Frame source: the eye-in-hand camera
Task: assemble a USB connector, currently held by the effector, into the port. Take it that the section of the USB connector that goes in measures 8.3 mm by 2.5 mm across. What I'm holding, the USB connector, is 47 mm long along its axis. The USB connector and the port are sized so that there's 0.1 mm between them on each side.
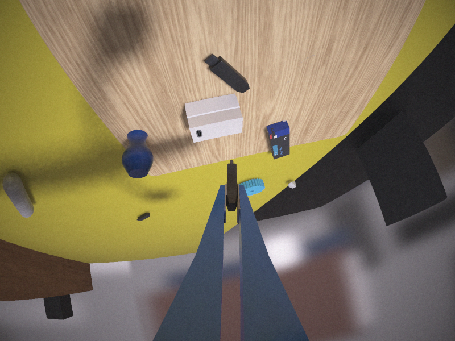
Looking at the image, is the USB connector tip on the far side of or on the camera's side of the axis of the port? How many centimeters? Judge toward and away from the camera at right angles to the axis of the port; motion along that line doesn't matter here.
Far side, 1.20 cm

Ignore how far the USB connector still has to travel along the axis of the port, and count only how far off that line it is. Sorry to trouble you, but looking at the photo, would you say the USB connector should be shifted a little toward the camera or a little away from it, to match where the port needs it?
toward

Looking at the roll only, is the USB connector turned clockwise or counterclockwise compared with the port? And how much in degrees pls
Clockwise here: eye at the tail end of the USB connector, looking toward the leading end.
Hard to tell from this view: somewhere between 30 degrees clockwise and 10 degrees counterclockwise. I'd look again from closer, or from another side.

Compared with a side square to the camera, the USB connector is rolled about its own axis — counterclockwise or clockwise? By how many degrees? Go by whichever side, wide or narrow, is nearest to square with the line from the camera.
Can't tell exactly from this view: probably between 22 degrees clockwise and 18 degrees counterclockwise. A closer look or another angle would help.

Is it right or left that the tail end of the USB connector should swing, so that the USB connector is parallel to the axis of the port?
Right

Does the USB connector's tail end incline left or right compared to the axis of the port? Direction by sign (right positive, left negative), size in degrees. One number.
-10

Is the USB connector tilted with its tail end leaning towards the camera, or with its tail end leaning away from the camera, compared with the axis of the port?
Towards

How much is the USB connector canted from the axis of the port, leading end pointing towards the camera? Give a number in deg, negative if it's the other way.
-29

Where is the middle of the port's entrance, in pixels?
(199, 133)

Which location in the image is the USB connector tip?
(231, 163)

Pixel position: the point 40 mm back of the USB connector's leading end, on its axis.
(231, 199)

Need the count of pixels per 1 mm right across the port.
1.2

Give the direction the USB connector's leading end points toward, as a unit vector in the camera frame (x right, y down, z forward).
[0.03, -0.62, 0.79]

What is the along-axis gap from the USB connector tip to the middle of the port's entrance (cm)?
2.72 cm

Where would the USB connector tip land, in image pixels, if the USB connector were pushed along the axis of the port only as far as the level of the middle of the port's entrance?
(224, 136)
